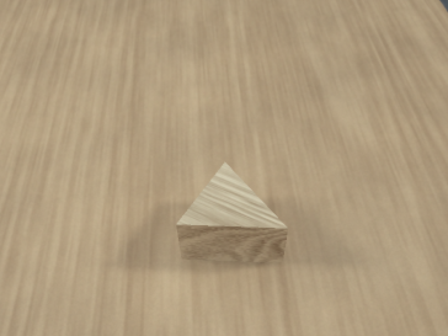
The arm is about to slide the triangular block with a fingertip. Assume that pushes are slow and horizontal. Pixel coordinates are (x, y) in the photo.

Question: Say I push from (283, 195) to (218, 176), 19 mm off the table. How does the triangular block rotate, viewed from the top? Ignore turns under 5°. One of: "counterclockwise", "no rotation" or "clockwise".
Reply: counterclockwise
